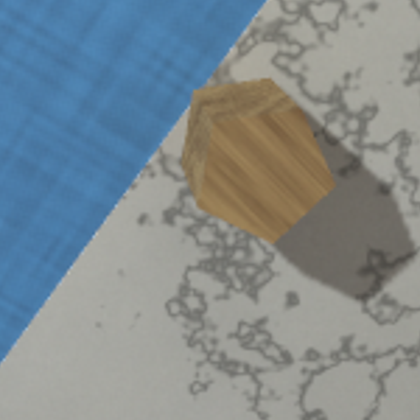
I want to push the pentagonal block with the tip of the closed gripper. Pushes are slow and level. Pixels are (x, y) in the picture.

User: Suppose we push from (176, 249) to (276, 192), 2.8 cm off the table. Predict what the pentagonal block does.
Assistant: It slides, and turns counterclockwise by about 25° (seen from above).

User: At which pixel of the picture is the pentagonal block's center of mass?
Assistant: (251, 153)

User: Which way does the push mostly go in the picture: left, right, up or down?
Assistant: right
